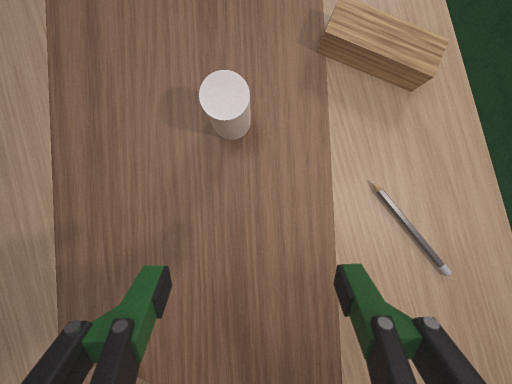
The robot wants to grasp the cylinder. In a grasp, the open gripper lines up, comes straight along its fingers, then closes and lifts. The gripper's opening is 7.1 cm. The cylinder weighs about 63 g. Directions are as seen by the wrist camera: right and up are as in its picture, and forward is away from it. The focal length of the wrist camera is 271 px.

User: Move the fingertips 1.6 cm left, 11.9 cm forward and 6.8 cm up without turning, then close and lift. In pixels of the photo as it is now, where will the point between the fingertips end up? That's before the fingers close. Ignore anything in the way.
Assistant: (236, 154)

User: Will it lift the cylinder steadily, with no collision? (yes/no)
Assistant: no
